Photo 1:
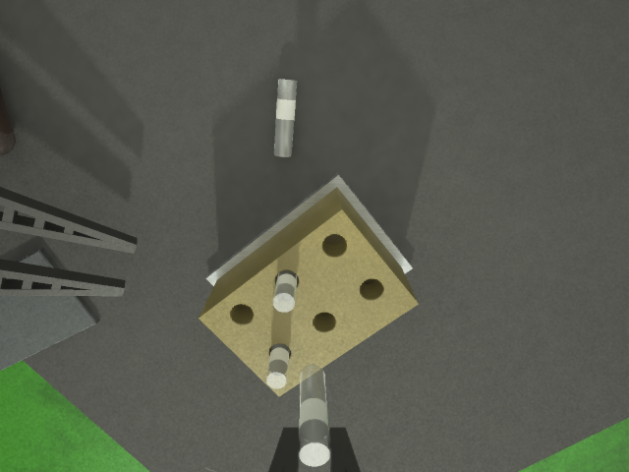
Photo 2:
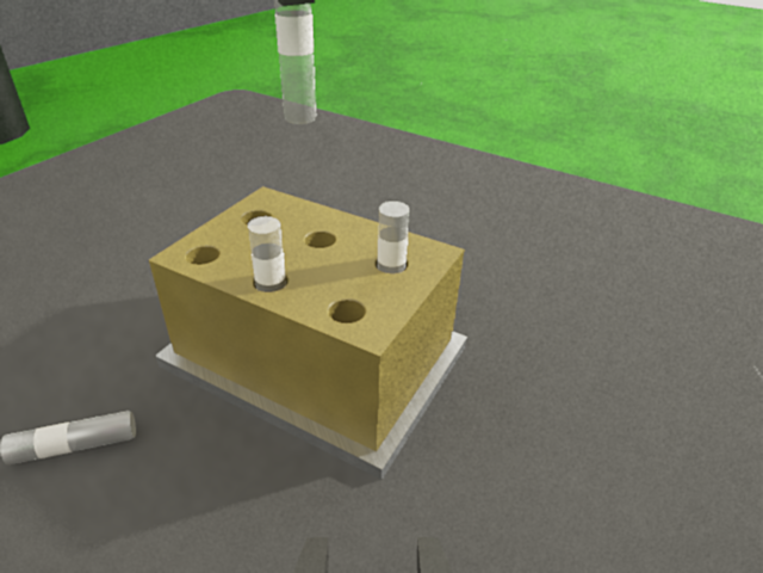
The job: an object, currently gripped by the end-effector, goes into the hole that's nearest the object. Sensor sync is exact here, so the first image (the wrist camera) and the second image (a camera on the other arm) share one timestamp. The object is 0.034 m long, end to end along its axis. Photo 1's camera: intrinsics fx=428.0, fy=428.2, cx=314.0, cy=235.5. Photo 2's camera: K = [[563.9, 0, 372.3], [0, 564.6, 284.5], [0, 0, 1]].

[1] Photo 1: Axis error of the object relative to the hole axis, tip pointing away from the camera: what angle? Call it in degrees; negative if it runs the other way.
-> 0
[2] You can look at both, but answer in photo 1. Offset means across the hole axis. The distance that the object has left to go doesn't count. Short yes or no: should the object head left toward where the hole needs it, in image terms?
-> No
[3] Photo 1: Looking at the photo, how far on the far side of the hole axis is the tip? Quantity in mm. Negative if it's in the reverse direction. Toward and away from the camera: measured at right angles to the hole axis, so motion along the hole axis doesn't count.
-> -5.5
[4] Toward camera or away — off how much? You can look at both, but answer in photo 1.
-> 5.5 mm toward the camera.
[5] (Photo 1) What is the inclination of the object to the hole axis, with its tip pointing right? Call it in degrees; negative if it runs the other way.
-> -1
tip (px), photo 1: [312, 373]
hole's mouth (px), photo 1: [324, 322]
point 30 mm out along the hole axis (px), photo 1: [326, 365]
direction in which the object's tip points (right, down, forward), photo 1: [-0.02, -0.34, 0.94]
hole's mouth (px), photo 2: [320, 239]
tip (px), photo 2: [300, 118]
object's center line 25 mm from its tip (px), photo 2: [293, 14]
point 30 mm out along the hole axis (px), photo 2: [316, 150]
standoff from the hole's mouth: 41.7 mm
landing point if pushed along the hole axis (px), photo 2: [308, 250]
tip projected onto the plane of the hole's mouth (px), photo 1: [312, 311]
